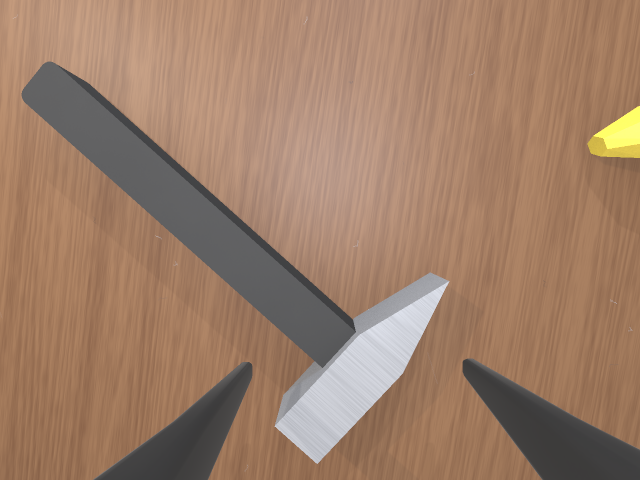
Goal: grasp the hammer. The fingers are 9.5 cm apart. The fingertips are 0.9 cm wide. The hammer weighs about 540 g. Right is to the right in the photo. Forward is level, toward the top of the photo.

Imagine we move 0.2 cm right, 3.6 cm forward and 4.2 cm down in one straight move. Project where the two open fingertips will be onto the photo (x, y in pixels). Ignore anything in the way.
(273, 276) and (436, 272)

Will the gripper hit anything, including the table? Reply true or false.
true
